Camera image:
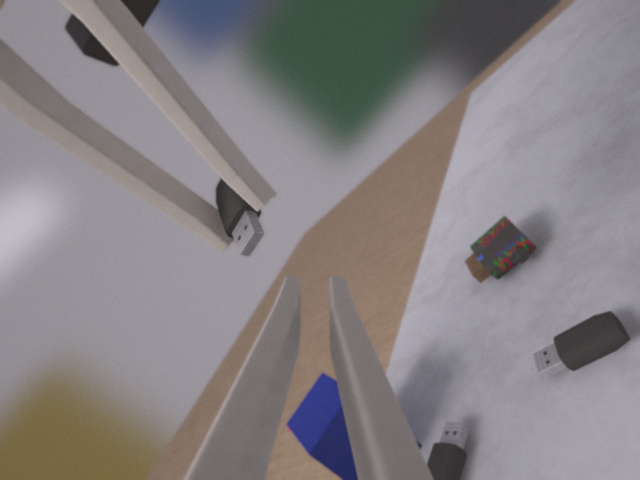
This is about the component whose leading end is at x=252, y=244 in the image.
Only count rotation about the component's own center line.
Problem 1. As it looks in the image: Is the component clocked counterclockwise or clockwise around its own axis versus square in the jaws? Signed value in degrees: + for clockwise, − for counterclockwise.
-10.3

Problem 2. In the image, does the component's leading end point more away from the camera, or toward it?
toward

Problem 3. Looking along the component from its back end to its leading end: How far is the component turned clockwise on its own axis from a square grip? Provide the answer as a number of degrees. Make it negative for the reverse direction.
+10.3

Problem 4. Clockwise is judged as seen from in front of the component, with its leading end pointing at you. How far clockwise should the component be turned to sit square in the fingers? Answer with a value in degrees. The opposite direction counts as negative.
+10.3
